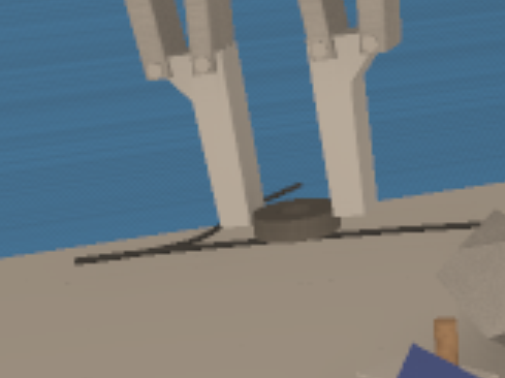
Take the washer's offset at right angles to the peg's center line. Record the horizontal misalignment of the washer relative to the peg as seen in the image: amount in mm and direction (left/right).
42.3 mm left
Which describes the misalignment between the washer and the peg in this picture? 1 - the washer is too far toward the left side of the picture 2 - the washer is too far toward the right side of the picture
1
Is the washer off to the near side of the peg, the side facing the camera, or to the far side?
far
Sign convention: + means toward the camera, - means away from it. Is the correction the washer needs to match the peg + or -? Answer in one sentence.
The correction is +.
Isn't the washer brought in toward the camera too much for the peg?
No
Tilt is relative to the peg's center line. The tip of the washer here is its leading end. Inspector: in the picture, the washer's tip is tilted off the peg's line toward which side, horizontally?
Right
